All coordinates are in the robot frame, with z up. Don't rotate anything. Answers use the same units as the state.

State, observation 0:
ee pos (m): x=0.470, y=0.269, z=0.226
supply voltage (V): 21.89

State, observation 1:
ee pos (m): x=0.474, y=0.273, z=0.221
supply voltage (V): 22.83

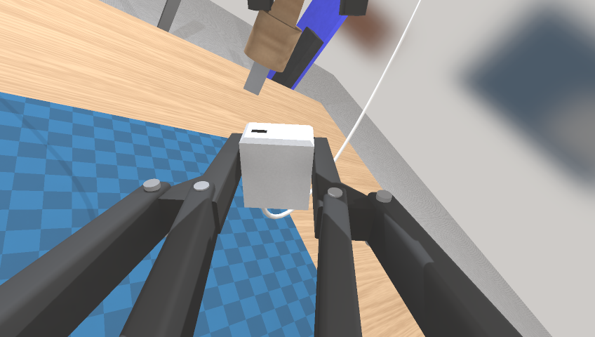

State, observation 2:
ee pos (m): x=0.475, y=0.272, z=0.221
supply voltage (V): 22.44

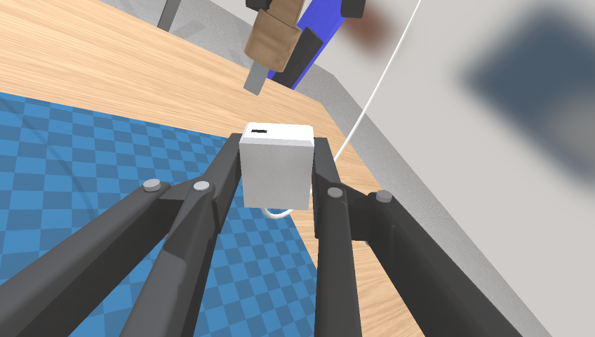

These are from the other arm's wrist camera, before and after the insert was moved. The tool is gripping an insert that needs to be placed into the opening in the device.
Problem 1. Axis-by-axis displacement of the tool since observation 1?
x=0.001, y=-0.001, z=0.000
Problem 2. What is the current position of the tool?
x=0.475, y=0.272, z=0.221
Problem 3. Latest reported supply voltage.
22.44 V
